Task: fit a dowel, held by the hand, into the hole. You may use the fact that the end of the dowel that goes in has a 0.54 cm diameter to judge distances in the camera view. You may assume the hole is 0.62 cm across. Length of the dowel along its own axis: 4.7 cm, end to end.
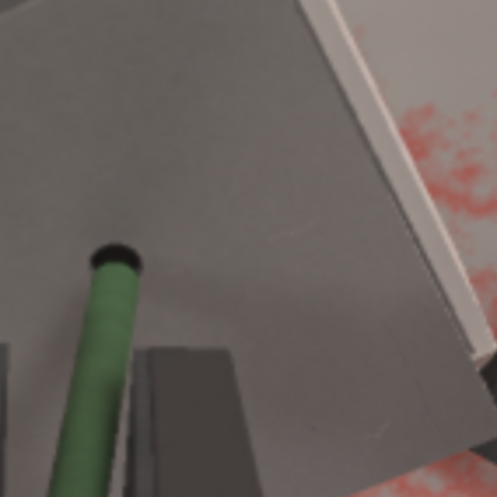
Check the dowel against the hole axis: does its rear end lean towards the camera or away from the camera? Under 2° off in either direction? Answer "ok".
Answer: ok
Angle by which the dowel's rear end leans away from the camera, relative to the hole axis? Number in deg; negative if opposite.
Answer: 0
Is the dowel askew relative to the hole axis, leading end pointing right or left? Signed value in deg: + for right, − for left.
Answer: 6
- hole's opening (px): (115, 266)
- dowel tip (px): (115, 284)
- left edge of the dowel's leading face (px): (91, 283)
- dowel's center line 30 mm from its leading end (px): (80, 479)
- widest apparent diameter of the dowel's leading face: 49 px
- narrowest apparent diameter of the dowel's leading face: 41 px
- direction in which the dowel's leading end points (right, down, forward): [0.08, -0.38, 0.92]
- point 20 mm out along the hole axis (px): (115, 383)
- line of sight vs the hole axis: 34°
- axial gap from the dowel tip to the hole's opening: 3.4 mm
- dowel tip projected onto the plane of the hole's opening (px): (115, 266)
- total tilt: 6°
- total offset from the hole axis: 0.0 mm
